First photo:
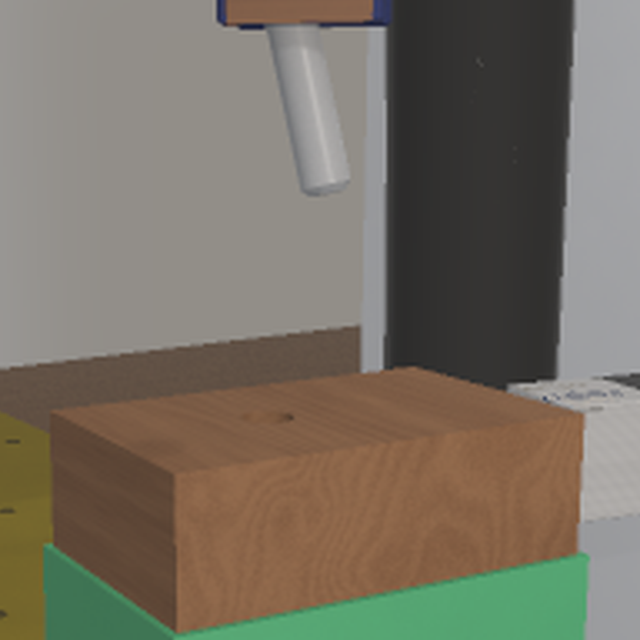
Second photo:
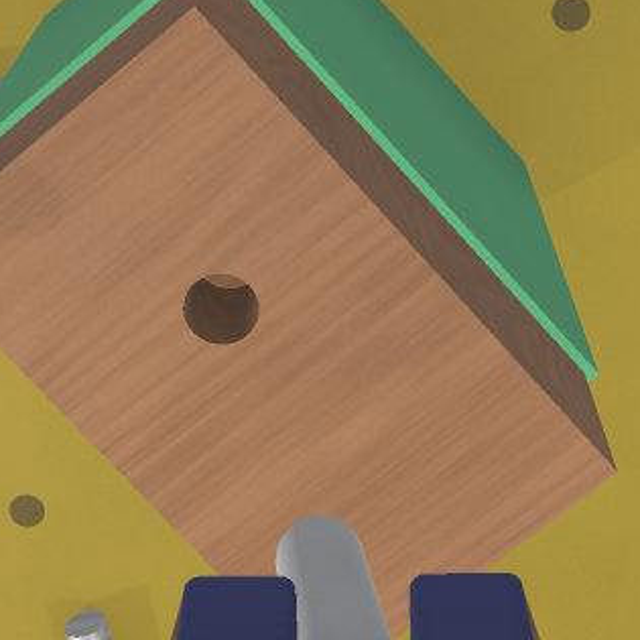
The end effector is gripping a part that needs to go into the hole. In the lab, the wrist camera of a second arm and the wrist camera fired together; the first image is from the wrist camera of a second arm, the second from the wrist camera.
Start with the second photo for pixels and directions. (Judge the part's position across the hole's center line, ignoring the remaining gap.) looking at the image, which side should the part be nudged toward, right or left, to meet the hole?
left
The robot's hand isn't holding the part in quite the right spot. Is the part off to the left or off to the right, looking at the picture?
It's off to the right.
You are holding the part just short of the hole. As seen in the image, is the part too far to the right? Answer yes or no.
Yes
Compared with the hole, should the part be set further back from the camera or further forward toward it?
Further forward
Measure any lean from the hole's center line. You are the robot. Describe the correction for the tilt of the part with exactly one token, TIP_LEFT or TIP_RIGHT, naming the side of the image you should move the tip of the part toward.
TIP_RIGHT
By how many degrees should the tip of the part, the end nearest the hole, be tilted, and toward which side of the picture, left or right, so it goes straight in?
4° to the right
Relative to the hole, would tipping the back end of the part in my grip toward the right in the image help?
No
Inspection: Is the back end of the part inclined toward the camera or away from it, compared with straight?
The back end is inclined 14° toward the camera.
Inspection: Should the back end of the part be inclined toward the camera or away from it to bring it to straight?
The back end should be inclined 14° away from the camera.
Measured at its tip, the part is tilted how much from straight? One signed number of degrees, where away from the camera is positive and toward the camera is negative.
+14°
